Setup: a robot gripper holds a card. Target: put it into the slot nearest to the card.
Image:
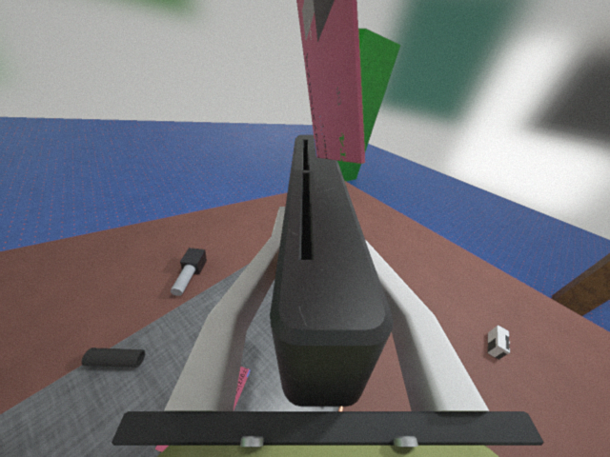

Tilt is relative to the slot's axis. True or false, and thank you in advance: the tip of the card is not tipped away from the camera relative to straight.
True
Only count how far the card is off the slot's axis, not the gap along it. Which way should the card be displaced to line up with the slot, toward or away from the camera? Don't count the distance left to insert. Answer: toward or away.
toward
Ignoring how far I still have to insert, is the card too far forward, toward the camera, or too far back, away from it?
It's too far back.
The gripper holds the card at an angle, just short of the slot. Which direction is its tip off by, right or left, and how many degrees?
Right, 10 degrees
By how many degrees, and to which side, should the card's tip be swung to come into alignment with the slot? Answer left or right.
10 degrees, left
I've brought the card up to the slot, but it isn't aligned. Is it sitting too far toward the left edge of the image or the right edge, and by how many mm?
The right edge, 8.5 mm
